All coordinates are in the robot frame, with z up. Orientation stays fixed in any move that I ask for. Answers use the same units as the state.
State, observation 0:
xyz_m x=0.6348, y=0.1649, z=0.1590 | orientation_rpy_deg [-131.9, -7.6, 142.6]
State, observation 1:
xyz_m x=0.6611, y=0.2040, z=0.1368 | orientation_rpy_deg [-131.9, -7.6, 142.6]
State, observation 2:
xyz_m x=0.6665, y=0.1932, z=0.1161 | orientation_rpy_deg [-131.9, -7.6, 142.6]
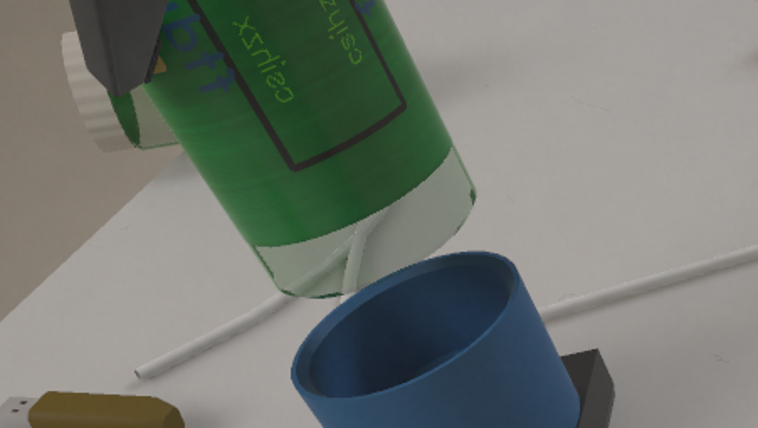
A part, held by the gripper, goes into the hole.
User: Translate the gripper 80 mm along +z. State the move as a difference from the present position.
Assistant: x=0.0000, y=0.0000, z=0.0800
